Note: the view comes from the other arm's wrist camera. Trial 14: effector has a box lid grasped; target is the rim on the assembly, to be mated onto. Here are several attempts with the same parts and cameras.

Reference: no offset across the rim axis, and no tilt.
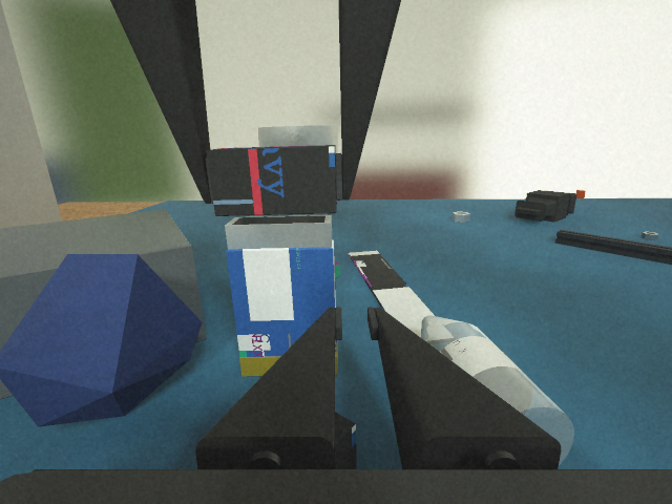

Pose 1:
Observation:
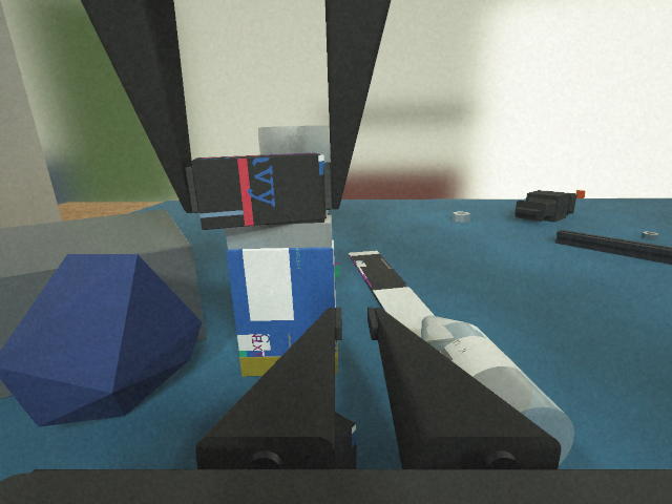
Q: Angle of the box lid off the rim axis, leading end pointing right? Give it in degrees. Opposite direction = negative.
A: 0

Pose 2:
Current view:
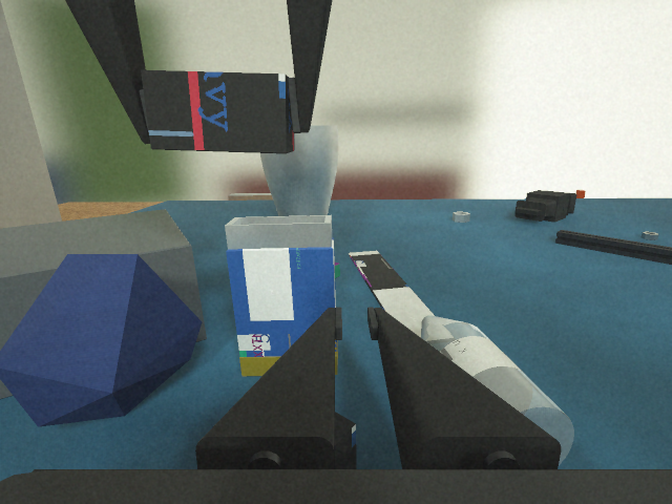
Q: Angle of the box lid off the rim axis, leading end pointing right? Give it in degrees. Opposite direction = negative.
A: -3

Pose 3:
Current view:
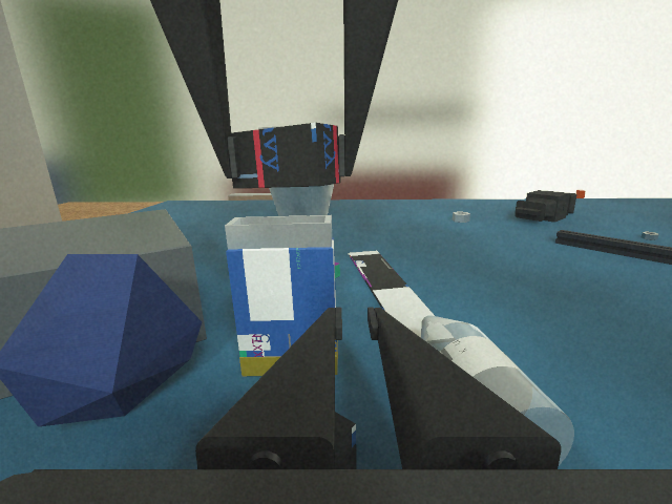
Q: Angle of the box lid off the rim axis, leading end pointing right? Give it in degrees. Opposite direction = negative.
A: 1

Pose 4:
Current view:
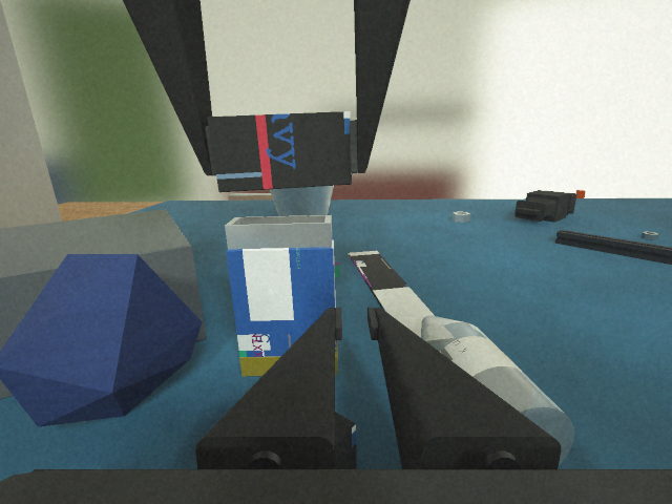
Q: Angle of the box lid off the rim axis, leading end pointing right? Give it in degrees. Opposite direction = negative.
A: 1
